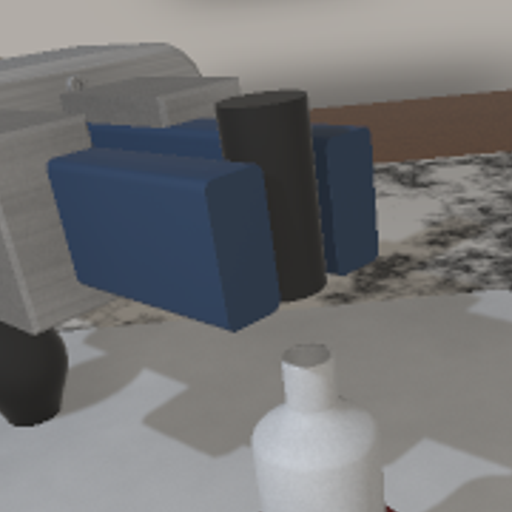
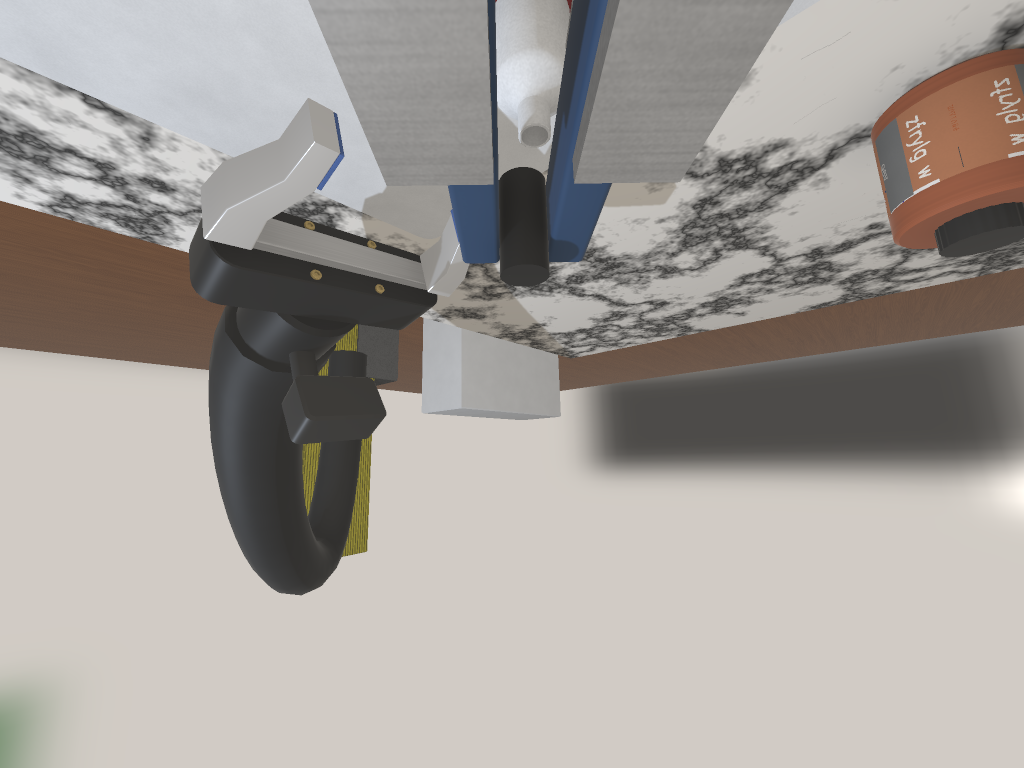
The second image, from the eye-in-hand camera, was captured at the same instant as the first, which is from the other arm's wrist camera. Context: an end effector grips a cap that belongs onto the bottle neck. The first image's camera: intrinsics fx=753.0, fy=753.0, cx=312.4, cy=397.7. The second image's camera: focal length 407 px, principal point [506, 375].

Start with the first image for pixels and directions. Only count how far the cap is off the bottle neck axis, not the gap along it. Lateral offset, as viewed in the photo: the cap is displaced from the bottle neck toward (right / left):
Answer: Left
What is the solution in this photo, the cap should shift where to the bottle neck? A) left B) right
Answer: B
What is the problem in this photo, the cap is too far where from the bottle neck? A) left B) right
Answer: A
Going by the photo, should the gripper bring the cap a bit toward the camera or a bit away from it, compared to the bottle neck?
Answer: A bit away from the camera, 3.7 mm.
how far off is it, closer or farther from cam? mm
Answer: closer, 3.7 mm
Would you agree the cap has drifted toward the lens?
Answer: Yes
